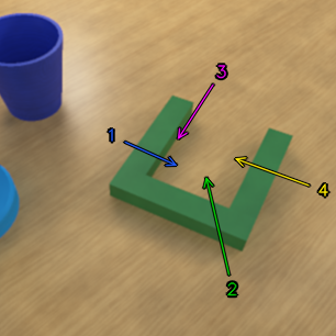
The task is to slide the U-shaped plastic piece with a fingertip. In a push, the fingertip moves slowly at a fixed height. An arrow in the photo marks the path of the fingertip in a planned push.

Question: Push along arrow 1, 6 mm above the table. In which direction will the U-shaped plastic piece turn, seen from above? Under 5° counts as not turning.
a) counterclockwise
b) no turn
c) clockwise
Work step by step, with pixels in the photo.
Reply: The push goes from [124, 142] to [175, 164].
In the photo, it goes mostly right.
The center of mass is at [198, 174].
The push's line passes through the center of mass.
Pushing right, through the center of mass, slides it with almost no turn.
Answer: b
